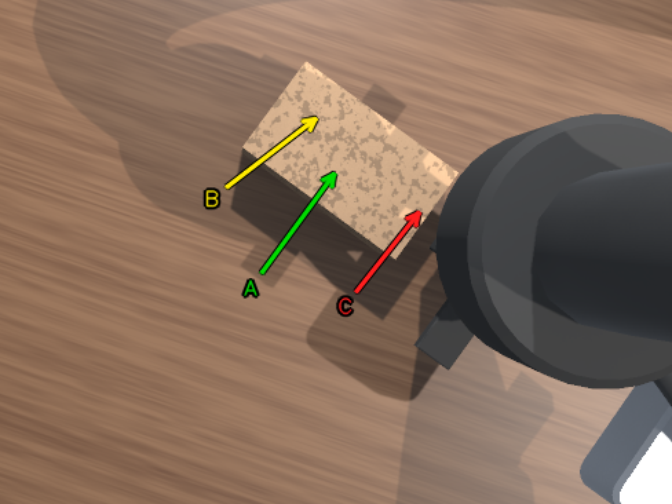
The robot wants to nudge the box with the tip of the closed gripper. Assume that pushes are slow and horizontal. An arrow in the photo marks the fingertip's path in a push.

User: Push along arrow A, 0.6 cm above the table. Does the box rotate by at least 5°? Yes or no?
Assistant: No
